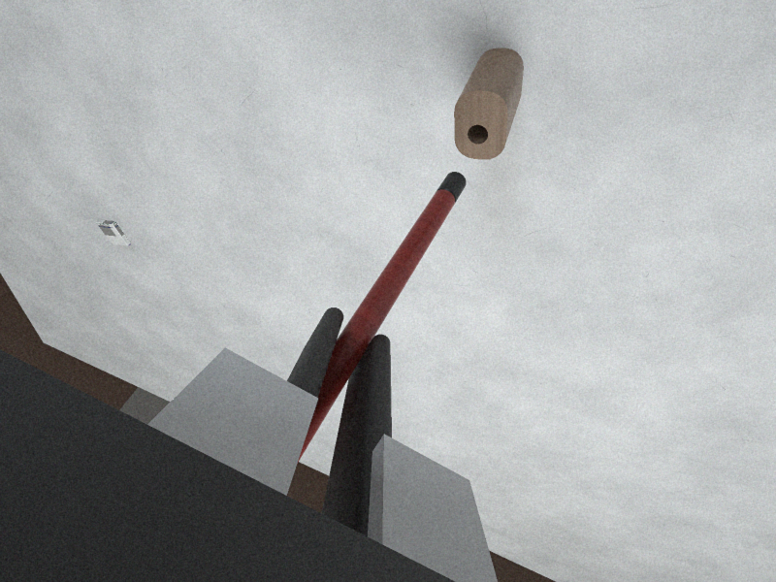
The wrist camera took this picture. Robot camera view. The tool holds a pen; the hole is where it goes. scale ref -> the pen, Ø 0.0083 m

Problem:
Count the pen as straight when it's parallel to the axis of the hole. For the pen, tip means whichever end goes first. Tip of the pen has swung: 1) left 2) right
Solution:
2
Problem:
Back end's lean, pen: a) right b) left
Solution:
b
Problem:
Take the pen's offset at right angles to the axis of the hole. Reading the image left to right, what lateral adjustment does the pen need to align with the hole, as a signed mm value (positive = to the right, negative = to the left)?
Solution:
+0.8 mm
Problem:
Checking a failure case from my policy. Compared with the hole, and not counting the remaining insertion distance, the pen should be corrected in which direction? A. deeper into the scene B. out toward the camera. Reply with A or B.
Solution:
B
